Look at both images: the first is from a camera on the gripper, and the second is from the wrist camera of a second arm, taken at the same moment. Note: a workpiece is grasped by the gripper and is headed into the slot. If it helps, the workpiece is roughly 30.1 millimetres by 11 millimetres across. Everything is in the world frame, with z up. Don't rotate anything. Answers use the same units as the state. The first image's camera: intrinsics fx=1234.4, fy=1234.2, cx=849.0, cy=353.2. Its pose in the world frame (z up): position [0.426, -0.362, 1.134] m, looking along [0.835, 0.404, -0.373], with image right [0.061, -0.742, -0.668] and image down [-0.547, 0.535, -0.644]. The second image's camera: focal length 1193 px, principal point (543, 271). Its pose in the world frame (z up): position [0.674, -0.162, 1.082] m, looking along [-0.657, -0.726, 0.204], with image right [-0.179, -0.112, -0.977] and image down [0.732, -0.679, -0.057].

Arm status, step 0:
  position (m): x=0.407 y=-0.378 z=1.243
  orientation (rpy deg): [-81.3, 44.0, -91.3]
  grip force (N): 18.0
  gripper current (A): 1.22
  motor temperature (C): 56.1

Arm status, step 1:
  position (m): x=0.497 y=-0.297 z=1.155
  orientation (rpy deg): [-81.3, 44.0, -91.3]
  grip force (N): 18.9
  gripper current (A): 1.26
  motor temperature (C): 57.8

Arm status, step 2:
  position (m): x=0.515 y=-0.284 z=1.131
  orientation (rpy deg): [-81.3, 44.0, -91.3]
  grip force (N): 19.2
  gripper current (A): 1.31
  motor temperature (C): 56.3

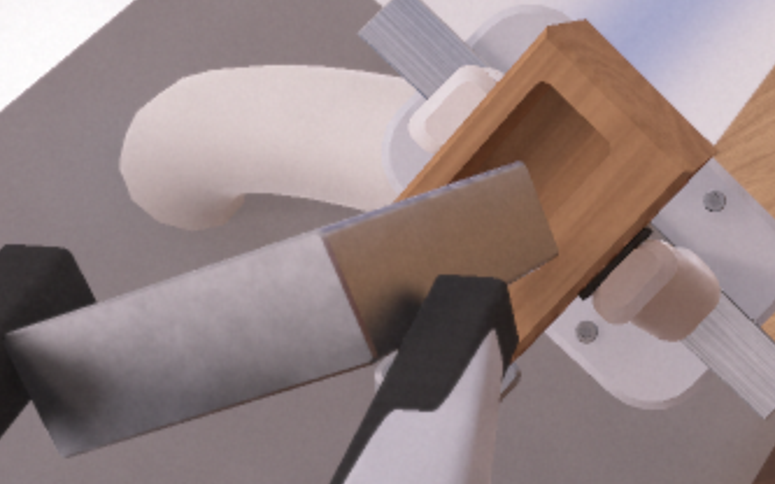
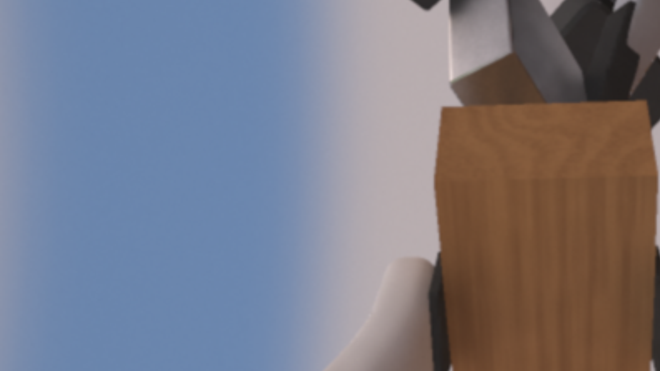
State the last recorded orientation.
[-81.3, 44.0, -91.3]

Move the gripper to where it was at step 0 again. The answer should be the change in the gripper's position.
x=-0.108 y=-0.094 z=0.112

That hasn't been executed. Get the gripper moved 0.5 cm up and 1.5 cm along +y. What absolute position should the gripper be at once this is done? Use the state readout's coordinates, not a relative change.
x=0.515 y=-0.269 z=1.136
